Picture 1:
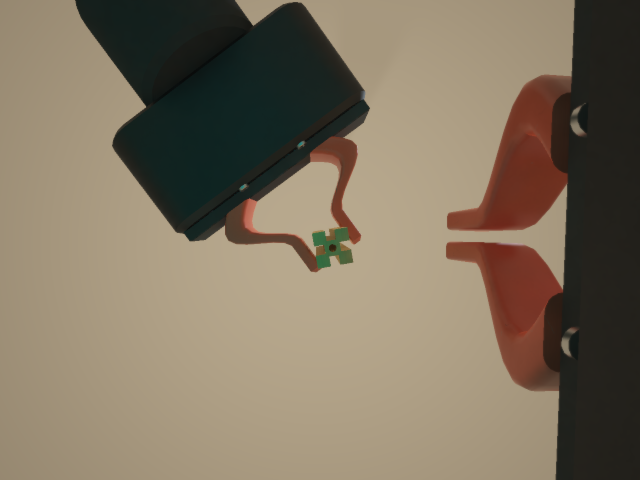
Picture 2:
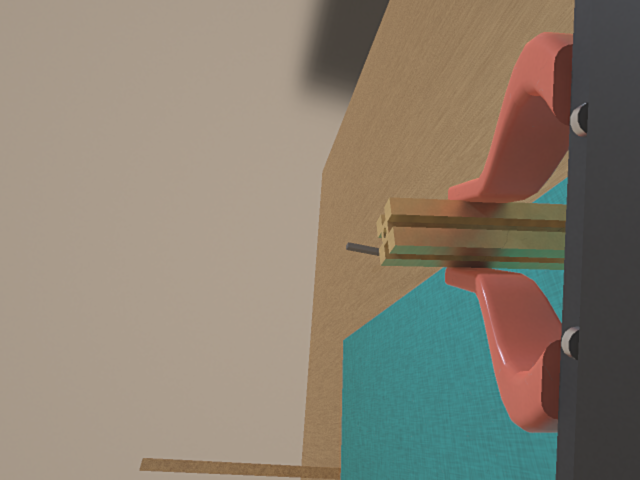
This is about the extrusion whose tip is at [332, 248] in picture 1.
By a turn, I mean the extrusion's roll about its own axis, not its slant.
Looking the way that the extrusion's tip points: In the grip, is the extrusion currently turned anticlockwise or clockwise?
Anticlockwise
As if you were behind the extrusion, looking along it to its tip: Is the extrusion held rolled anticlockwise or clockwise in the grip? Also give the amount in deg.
26 degrees anticlockwise
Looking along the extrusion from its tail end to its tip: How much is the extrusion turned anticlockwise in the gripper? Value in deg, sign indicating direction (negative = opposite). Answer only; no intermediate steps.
26
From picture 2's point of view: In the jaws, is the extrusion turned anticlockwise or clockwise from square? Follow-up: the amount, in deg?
26 degrees anticlockwise
